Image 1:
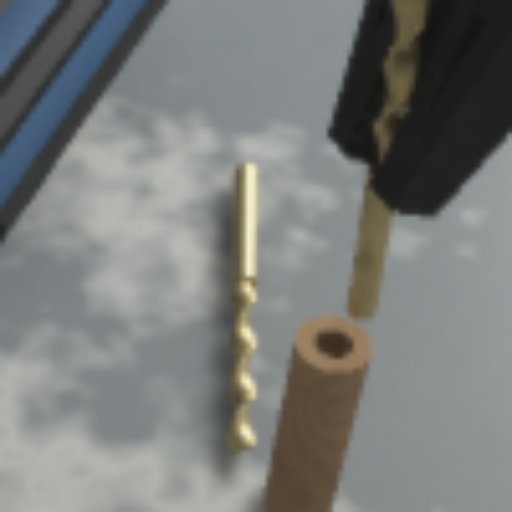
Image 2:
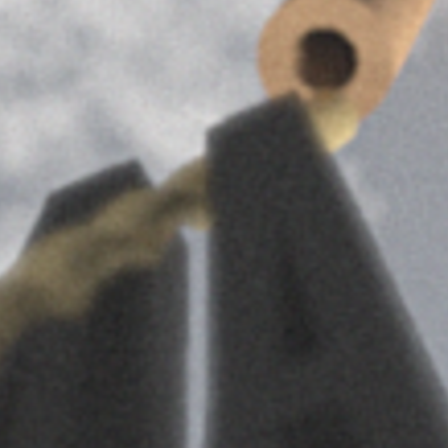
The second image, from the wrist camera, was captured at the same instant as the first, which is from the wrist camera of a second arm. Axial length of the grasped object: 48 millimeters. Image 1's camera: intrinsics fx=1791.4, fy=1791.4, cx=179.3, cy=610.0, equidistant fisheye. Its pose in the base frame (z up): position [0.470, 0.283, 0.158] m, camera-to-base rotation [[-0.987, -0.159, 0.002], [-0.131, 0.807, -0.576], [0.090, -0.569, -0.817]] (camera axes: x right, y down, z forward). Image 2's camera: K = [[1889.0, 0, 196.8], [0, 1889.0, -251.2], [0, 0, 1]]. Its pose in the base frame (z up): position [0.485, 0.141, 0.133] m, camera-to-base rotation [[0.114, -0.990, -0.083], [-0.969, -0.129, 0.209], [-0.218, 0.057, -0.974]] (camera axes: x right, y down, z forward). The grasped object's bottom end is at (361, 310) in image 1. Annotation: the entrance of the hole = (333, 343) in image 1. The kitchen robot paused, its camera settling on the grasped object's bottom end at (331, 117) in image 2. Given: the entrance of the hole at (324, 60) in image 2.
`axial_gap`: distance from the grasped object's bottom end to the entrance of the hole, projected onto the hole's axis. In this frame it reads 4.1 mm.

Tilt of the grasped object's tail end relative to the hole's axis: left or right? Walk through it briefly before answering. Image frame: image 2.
Leading end at (331, 117)
30 mm back along its center line: (129, 238)
If it were straight, that would be at (220, 301)
The difference has a component of 93.1 px left
At about 24.15 px/mm, that's 93.1 / 24.15 = 3.9 mm
Its tail end leans asin(3.9 / 30) = 7° that way, so its leading end points right
Final answer: left
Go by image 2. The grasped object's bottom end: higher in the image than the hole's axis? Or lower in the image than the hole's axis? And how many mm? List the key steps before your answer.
Leading end at (331, 117), hole at (324, 60)
Gap along the axis ≈ 4.1 mm
Pushed straight in, it lands at (342, 99)
Its miss has a component of 38.8 px down in the image
Scale that way ≈ 17.11 px/mm
Offset = 38.8 / 17.11 = 2.3 mm
Final answer: lower, 2.3 mm
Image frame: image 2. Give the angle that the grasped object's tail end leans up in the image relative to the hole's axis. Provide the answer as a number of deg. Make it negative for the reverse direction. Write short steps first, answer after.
Leading end at (331, 117)
30 mm back along its center line: (129, 238)
If it were straight, that would be at (220, 301)
The difference has a component of 53.2 px up in the image
At about 24.3 px/mm, that's 53.2 / 24.3 = 2.2 mm
Its tail end leans asin(2.2 / 30) = 4° that way, so its leading end points down in the image
Final answer: 4
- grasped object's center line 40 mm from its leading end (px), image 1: (406, 26)
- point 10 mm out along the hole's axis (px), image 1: (349, 274)
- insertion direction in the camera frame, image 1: [-0.09, 0.57, 0.82]
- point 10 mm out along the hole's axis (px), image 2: (295, 101)
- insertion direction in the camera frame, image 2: [0.22, -0.06, 0.97]
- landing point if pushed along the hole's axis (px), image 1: (354, 337)
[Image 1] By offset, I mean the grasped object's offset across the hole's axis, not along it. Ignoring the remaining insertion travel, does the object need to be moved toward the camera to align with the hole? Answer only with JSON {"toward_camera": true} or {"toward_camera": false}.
{"toward_camera": true}
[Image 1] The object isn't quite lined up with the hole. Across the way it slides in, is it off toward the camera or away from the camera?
away
